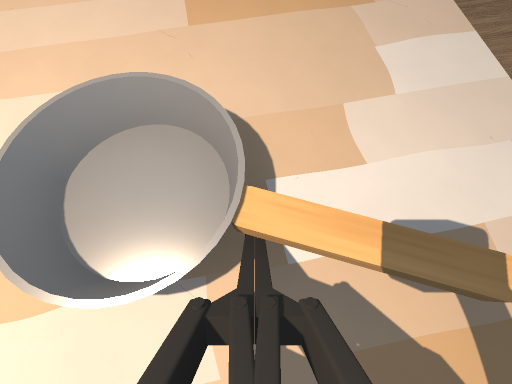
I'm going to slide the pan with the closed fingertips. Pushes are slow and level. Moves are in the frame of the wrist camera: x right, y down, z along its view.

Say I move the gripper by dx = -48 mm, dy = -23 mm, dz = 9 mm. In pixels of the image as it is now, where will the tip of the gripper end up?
(176, 202)

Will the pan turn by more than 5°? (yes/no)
no
